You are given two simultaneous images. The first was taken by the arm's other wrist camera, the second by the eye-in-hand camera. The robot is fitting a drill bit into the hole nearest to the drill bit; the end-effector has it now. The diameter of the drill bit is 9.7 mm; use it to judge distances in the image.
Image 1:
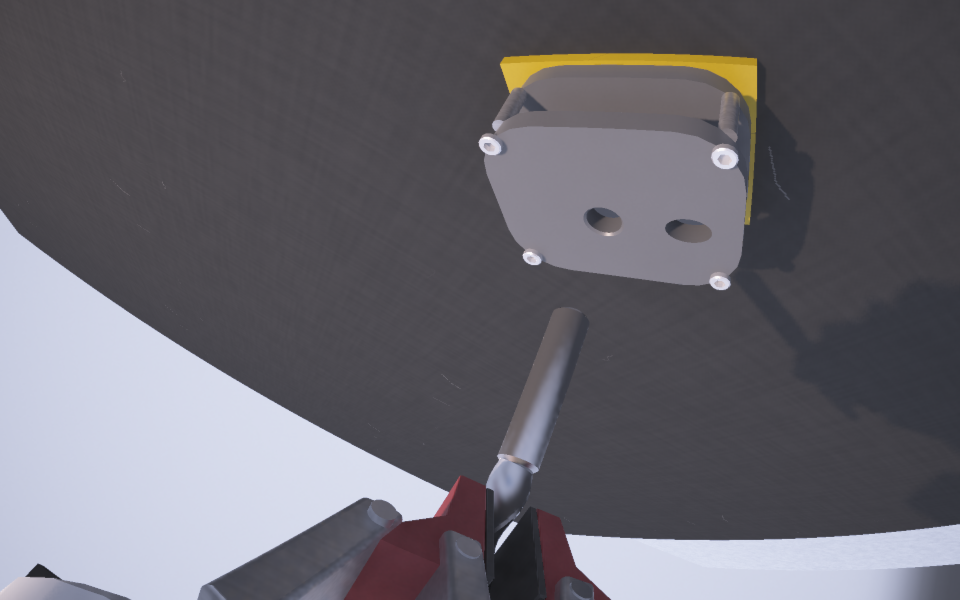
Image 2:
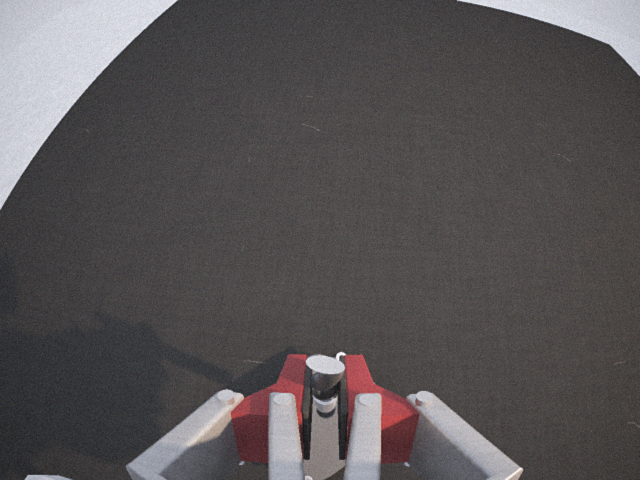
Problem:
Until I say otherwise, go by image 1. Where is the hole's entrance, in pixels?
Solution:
(603, 222)
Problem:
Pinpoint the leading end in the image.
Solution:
(572, 315)
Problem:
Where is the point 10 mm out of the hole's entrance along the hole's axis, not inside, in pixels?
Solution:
(594, 248)
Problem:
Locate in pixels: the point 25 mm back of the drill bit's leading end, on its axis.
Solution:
(540, 404)
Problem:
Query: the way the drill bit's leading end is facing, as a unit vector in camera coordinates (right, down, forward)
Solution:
[0.37, -0.81, 0.46]
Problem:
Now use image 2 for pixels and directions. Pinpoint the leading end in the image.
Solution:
(325, 403)
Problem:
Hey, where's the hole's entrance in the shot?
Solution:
(325, 409)
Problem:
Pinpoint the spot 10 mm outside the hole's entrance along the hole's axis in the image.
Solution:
(325, 407)
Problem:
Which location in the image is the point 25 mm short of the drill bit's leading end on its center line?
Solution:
(325, 397)
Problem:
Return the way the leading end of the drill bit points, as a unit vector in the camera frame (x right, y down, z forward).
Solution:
[0.01, 0.56, 0.83]
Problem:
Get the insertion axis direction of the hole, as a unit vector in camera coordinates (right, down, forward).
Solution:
[0.01, 0.56, 0.83]
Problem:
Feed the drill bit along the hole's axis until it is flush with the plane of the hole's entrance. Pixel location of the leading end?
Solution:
(325, 408)
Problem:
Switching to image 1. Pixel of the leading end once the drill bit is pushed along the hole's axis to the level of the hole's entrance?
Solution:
(603, 222)
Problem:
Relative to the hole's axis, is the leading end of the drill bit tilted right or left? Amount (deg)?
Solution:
0°
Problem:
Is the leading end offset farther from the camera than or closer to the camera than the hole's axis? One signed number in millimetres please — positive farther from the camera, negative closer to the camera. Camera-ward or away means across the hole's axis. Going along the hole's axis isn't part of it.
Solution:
0.1
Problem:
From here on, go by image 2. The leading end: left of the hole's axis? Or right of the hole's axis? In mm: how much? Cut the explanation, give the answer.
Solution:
0.1 mm left
